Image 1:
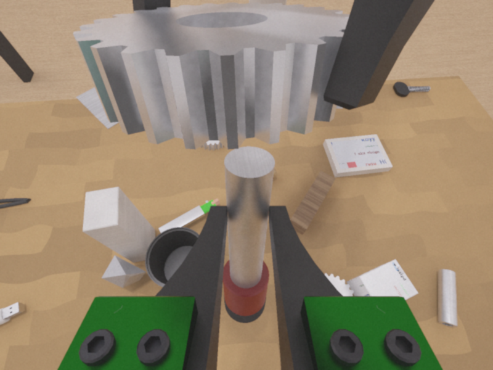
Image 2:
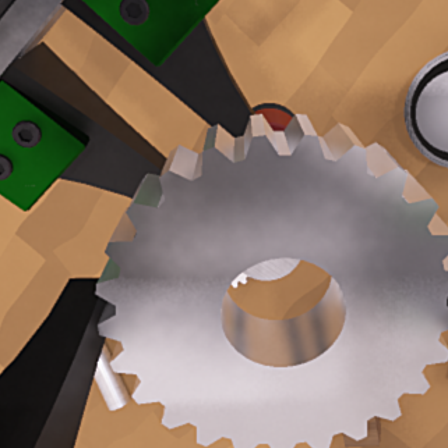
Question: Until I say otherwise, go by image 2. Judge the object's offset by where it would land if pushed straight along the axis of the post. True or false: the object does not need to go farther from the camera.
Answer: False
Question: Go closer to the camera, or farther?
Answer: Farther.
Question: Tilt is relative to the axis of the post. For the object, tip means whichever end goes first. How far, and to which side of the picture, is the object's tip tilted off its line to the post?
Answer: 3° to the left
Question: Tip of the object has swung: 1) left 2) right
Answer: 1
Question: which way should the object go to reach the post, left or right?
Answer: left
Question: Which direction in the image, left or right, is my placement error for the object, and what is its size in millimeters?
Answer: Right, 1.9 mm
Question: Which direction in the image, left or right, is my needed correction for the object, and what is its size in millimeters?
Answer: Left, 1.9 mm
